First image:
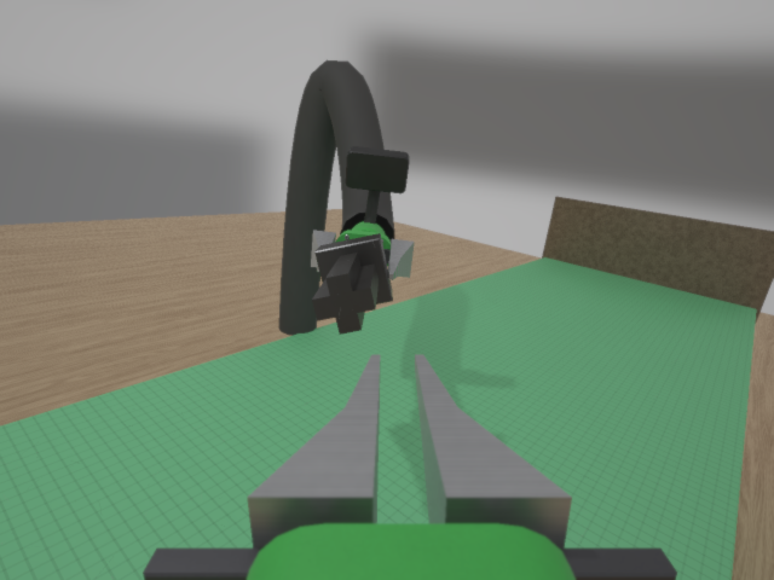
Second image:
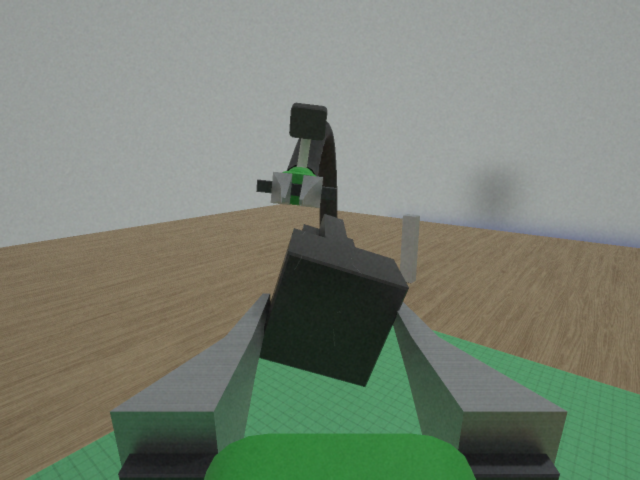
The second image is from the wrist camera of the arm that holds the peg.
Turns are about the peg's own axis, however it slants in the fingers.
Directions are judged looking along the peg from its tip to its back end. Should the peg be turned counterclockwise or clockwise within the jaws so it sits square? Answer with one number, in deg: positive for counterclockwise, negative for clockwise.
-18
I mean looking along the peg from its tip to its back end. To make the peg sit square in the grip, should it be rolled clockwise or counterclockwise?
Clockwise
